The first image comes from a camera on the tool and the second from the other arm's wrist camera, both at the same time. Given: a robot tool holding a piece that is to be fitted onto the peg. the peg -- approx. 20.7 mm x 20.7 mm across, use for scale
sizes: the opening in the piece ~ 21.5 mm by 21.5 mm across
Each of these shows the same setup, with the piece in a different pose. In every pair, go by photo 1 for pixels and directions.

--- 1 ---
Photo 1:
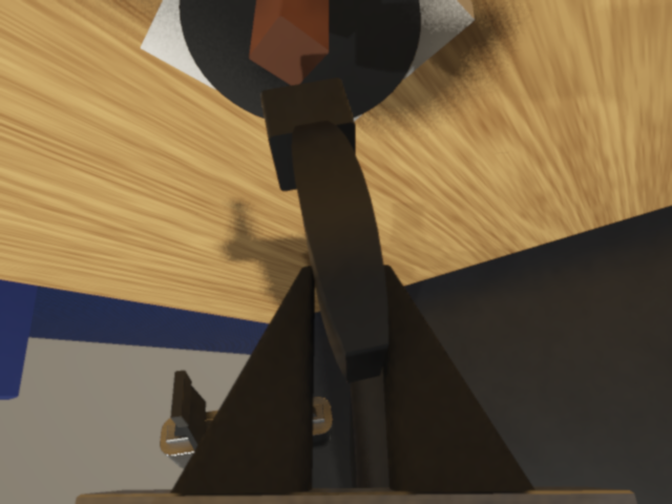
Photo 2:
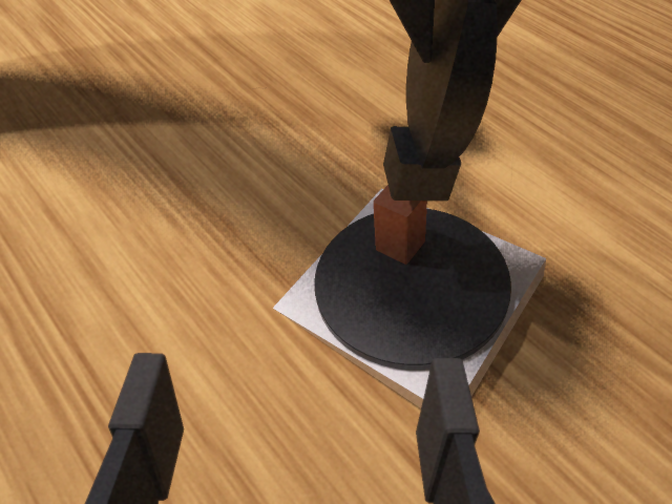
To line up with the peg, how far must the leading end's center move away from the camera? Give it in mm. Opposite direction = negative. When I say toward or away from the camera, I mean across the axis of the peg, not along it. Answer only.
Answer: -9.2
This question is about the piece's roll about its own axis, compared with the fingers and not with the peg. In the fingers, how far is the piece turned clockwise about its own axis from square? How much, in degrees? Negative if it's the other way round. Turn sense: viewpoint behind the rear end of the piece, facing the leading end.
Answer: 0

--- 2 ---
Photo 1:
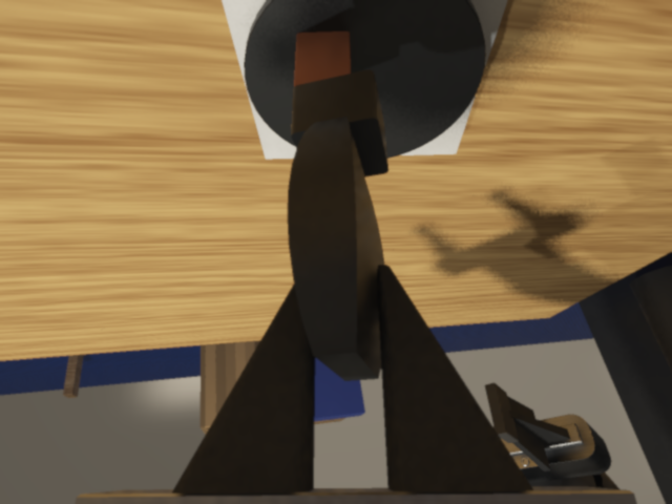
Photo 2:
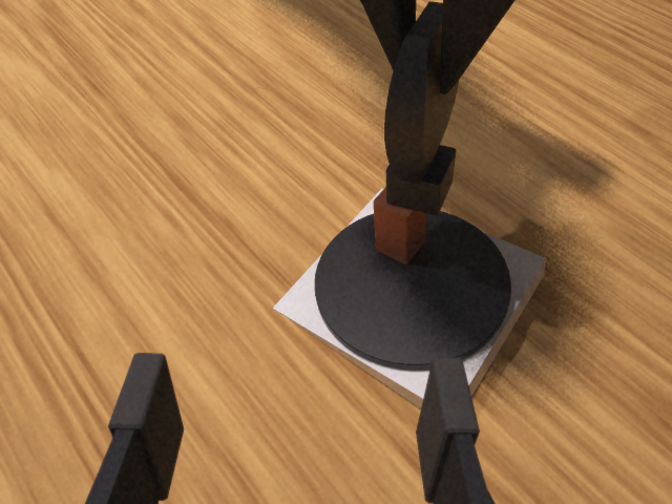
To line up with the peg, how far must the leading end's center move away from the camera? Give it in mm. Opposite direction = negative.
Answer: +8.3
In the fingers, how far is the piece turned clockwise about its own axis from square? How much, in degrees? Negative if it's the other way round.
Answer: -12
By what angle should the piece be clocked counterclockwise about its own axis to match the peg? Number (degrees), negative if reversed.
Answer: -12
